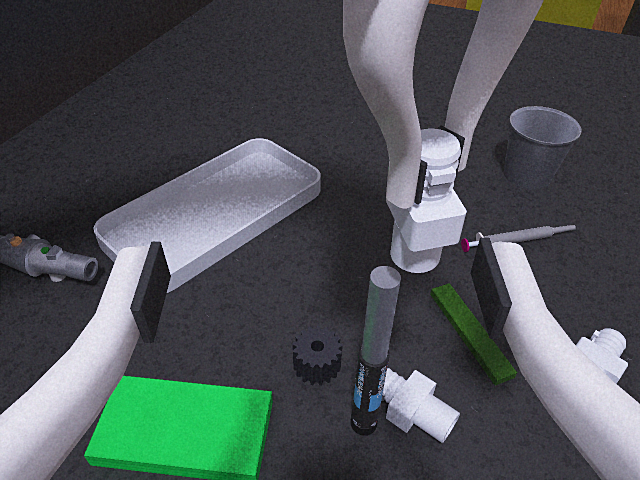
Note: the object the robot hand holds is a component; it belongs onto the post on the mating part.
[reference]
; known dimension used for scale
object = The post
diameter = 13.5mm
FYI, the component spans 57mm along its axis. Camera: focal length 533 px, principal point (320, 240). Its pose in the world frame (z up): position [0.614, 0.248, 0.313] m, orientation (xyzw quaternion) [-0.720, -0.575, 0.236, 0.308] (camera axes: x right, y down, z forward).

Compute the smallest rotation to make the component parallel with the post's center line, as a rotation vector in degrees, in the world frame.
[-2, -2, 0]
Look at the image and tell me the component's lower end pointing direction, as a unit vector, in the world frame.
[-0.03, 0.04, -1.00]
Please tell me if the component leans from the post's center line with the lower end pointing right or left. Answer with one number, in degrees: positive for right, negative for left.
+1
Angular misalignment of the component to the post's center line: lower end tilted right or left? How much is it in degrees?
right, 1 degree
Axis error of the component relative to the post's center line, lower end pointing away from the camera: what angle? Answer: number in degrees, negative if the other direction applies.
+2
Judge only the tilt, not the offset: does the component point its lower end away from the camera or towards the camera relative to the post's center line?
away
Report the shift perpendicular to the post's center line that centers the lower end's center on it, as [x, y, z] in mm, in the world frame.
[-3.8, -10.1, 0.0]
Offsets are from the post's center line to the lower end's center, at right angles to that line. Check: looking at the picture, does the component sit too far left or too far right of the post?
Too far right
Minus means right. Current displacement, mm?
-10.8 mm
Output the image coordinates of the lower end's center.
(415, 254)
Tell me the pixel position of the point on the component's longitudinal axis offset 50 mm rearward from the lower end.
(431, 159)
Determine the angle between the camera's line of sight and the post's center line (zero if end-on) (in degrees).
42 degrees
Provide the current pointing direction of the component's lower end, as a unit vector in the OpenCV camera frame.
[0.01, 0.69, 0.72]
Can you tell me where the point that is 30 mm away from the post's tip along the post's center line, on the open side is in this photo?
(393, 227)
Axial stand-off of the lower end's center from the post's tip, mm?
15.9 mm
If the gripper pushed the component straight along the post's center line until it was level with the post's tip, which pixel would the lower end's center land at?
(410, 279)
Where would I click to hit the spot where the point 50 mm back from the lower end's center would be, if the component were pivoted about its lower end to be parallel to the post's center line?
(434, 156)
